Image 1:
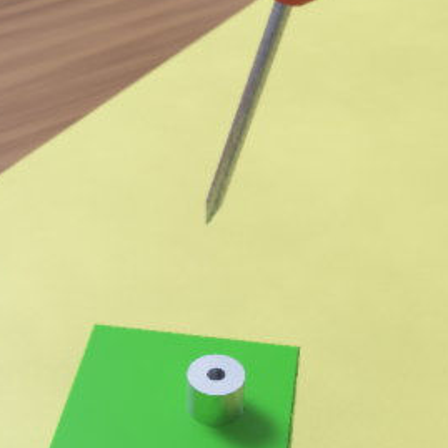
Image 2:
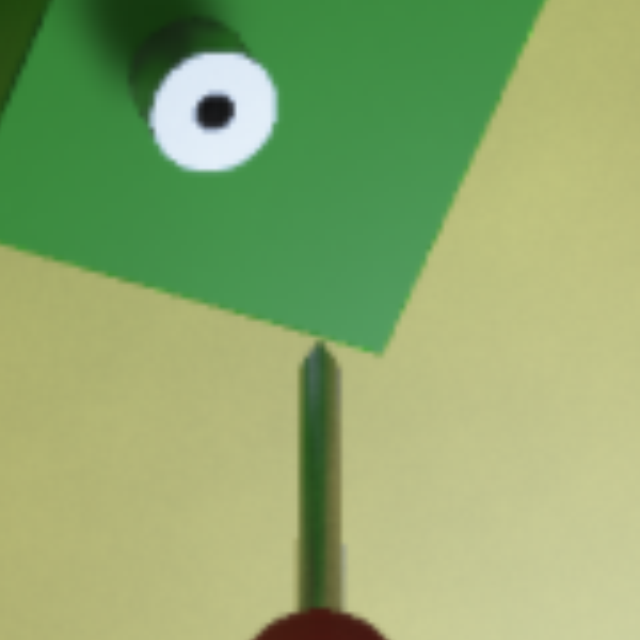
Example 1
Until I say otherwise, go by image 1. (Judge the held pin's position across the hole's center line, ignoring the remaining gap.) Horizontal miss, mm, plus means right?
-2 mm
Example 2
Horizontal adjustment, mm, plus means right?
2 mm
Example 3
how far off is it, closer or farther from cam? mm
farther, 6 mm
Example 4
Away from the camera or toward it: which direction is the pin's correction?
Toward the camera.
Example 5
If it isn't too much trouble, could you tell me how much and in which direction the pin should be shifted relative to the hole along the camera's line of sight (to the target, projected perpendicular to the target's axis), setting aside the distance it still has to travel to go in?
6 mm toward the camera
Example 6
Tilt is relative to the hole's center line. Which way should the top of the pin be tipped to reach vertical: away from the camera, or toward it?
toward
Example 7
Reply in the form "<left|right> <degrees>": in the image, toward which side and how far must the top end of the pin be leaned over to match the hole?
left 16
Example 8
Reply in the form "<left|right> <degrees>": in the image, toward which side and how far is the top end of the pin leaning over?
right 16
